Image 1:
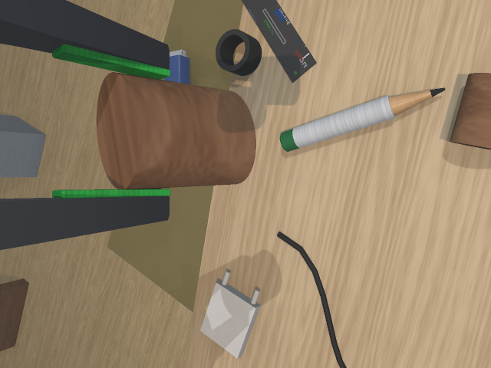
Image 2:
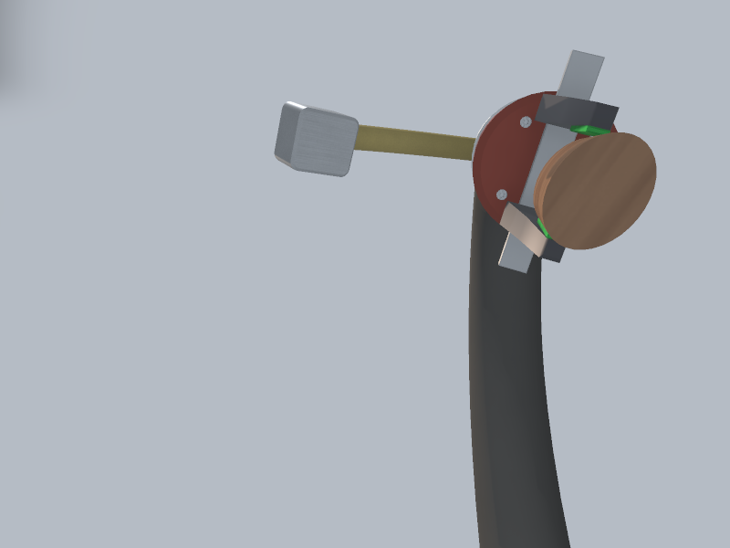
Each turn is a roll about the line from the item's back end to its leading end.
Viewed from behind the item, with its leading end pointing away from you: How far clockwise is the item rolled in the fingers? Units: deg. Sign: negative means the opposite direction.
-17
